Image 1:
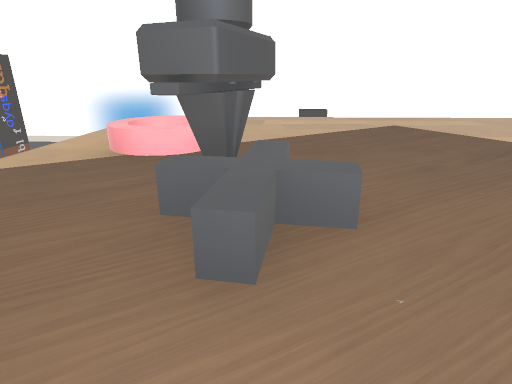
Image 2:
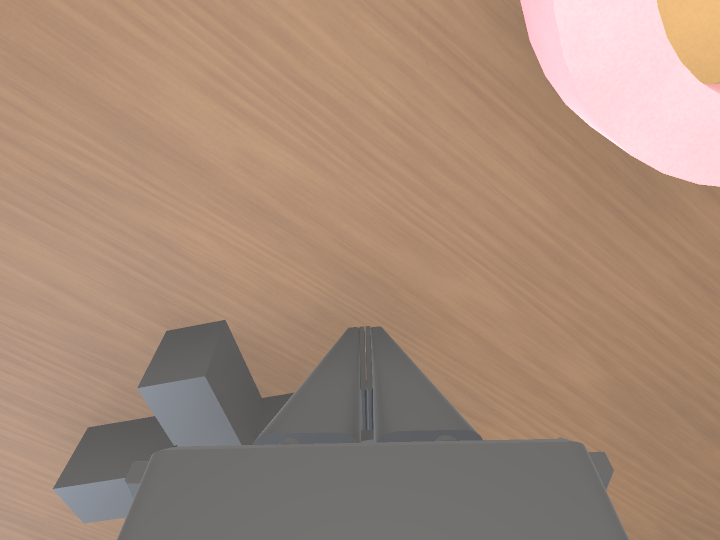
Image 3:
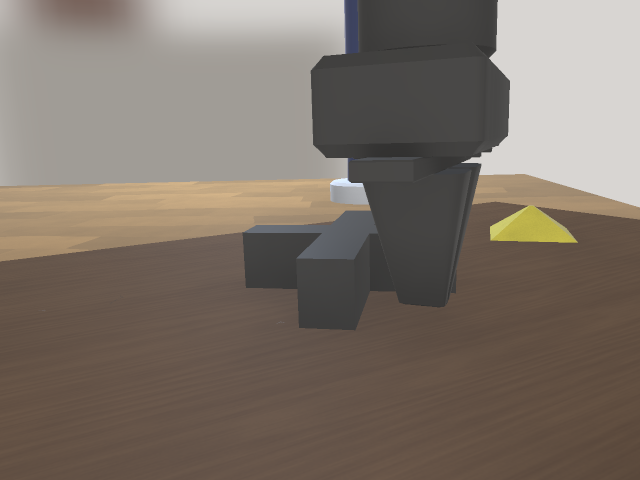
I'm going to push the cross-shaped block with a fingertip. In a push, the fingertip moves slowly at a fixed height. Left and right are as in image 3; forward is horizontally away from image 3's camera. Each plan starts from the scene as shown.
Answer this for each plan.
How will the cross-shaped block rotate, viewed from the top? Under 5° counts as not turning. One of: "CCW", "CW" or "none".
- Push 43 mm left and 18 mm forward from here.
CW
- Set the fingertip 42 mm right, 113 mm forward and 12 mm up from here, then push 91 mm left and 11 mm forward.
CCW
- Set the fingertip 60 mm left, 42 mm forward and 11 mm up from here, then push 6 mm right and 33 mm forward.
CW
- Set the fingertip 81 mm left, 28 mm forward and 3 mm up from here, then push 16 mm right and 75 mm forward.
CW
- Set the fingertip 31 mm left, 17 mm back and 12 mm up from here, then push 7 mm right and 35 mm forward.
none
